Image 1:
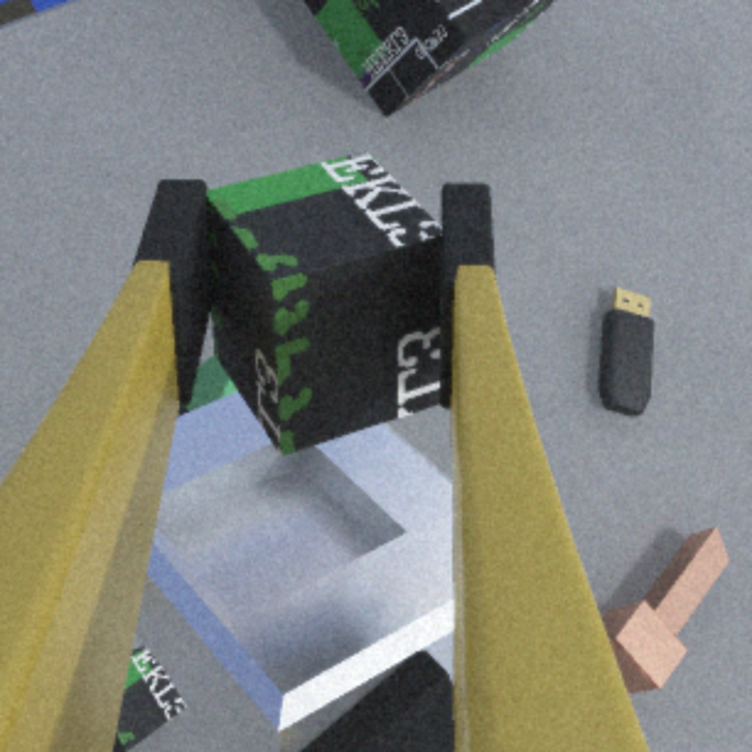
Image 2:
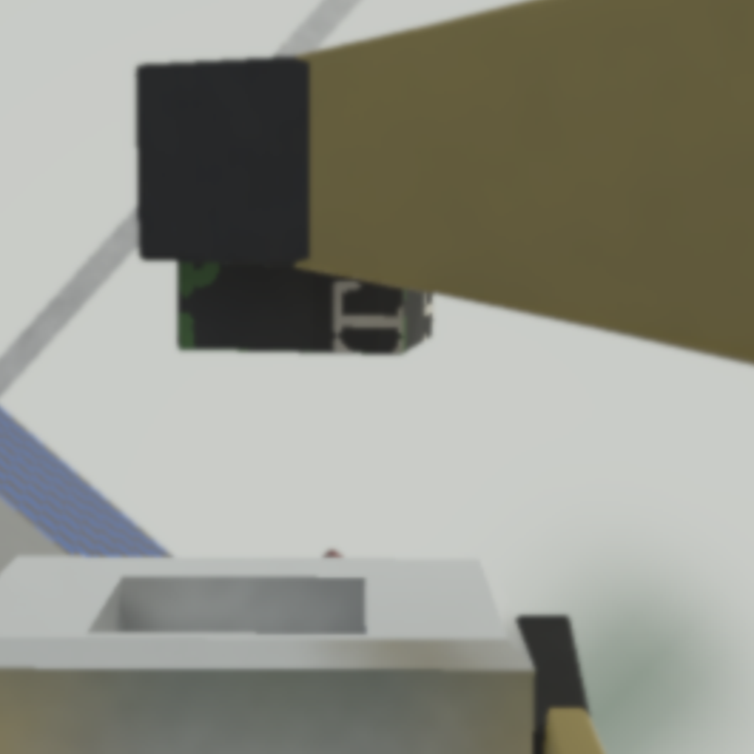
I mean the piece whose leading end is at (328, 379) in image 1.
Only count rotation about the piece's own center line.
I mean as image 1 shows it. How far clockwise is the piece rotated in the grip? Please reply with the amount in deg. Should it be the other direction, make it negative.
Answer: -28
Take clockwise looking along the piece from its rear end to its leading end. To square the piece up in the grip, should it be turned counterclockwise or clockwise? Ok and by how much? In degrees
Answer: clockwise, 28°
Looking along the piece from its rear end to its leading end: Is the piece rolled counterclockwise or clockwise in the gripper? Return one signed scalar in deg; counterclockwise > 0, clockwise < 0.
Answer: 28
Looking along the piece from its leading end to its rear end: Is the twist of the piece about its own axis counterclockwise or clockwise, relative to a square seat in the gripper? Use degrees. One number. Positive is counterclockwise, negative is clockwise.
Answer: -28
